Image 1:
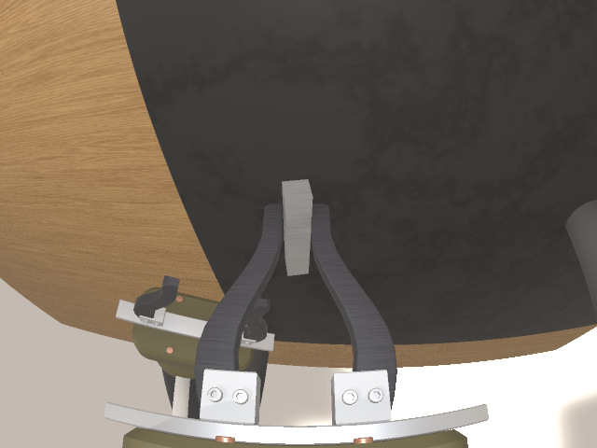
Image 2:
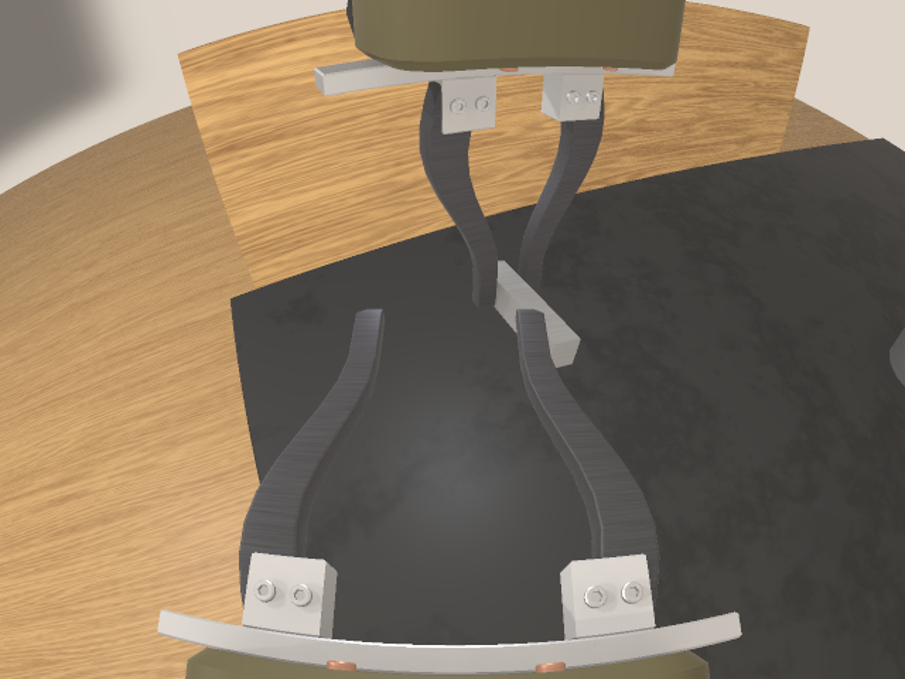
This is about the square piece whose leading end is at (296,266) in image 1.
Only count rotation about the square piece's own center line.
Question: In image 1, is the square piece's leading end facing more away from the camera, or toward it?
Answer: away
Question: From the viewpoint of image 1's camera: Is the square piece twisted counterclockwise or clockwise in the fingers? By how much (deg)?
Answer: counterclockwise, 8°
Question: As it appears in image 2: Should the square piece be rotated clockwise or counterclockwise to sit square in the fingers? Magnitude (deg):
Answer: counterclockwise, 8°
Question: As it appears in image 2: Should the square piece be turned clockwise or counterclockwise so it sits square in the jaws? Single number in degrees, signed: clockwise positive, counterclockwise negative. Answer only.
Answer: -8
